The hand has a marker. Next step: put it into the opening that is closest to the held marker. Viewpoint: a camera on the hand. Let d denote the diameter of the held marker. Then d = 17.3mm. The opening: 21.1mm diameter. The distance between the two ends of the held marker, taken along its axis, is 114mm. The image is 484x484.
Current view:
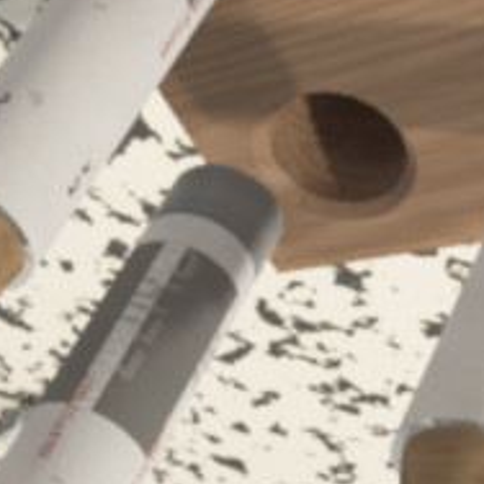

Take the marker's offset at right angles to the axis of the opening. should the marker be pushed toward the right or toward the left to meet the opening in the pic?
toward the right

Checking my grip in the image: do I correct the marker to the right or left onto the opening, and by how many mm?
Right, 9.7 mm

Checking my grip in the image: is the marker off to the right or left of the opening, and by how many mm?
Left, 9.7 mm
